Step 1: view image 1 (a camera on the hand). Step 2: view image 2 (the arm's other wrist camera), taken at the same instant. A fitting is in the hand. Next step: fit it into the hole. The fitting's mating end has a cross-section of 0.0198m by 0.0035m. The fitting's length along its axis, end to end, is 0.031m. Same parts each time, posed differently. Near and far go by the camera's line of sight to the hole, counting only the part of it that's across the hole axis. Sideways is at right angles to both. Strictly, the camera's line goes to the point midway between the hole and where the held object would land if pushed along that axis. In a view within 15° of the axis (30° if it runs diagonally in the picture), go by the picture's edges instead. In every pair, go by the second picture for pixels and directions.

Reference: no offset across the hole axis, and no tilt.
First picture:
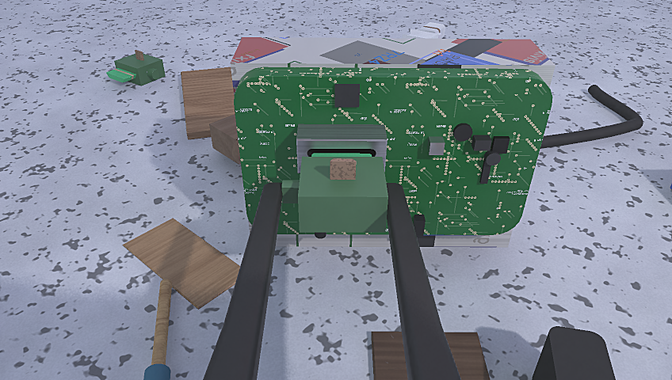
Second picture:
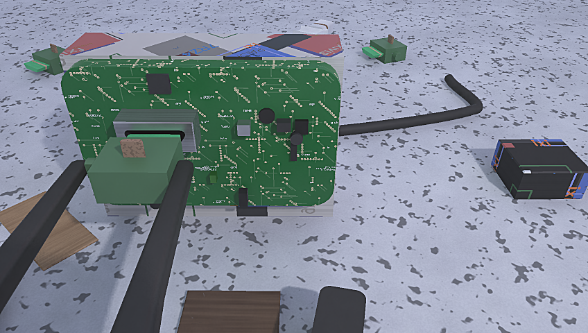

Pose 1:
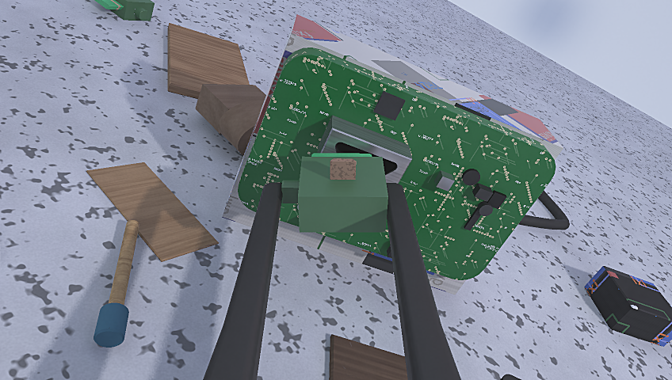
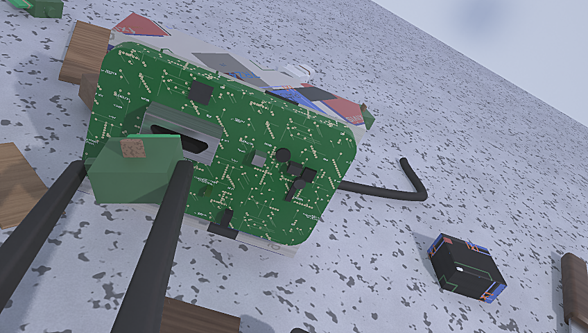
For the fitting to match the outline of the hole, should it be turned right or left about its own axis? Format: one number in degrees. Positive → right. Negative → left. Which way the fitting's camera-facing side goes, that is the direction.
23
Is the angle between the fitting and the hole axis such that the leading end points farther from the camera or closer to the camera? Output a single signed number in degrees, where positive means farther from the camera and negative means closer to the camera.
-3
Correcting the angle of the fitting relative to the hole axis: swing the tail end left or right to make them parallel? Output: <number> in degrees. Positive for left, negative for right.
2
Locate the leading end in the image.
(155, 138)
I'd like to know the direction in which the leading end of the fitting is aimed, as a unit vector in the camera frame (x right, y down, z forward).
[-0.01, -0.57, 0.82]

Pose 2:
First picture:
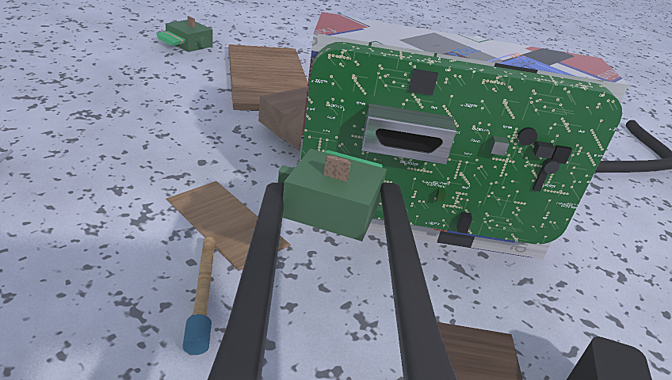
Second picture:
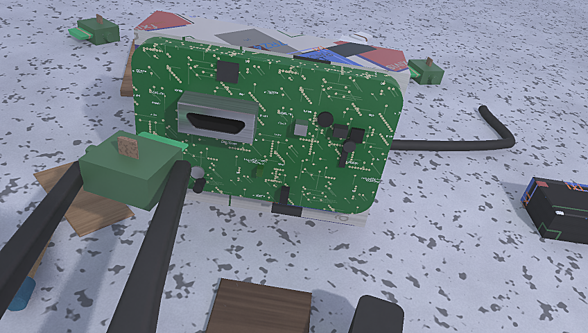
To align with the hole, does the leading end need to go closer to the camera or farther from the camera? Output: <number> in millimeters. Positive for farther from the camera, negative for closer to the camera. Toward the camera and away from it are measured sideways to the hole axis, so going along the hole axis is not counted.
-12.9
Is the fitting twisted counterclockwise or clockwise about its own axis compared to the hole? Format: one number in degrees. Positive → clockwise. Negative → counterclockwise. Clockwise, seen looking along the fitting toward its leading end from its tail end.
-1
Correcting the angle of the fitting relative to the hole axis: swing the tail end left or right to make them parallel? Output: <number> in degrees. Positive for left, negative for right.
-12
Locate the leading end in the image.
(165, 141)
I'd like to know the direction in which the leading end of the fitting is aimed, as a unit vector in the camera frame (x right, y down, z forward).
[0.30, -0.50, 0.82]

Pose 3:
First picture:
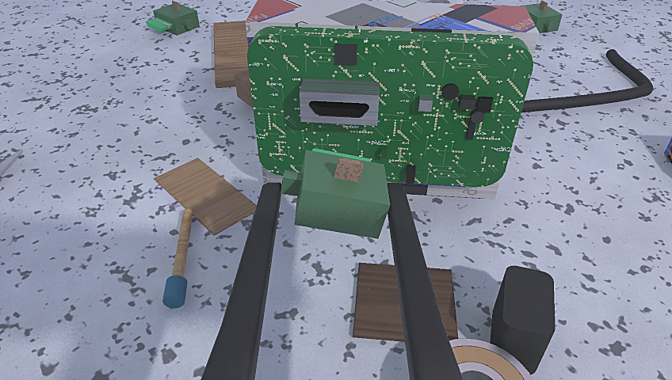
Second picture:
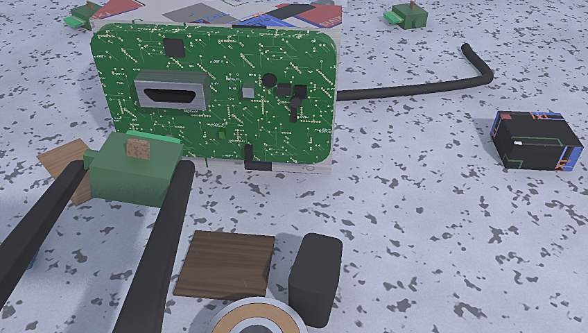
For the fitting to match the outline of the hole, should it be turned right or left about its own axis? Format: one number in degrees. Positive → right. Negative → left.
-12
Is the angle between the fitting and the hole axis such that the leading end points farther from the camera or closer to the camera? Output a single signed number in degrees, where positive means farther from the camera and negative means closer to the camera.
7
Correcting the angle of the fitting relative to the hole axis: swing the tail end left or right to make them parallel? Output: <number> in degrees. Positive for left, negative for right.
1
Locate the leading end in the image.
(154, 138)
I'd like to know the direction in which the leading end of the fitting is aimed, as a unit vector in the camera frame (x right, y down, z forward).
[-0.01, -0.57, 0.82]
